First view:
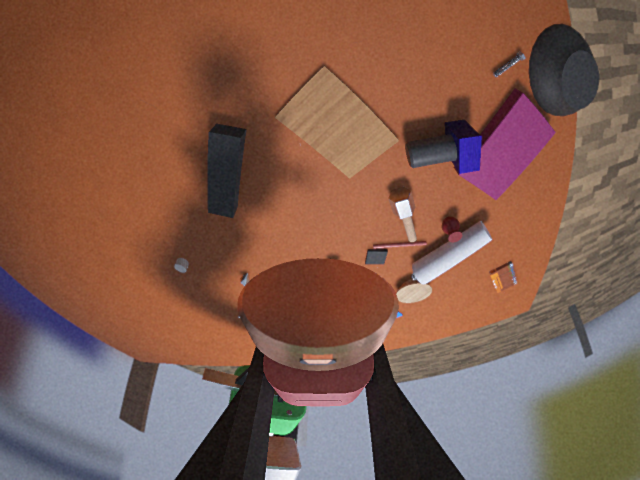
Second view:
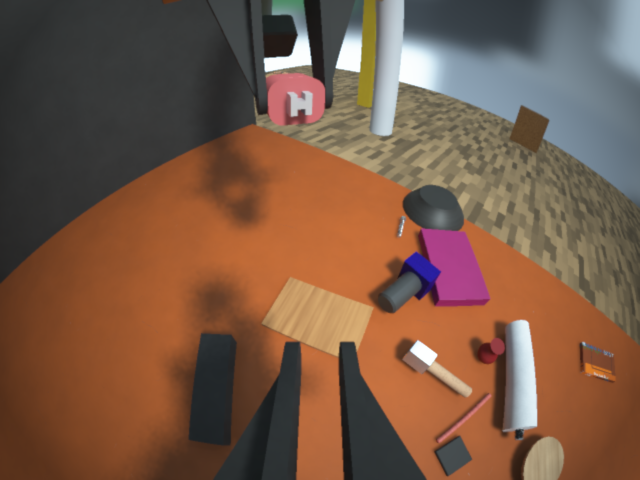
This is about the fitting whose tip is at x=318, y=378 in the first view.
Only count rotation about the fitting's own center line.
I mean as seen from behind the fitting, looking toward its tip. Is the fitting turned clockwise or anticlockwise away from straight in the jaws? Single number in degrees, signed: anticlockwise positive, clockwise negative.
0
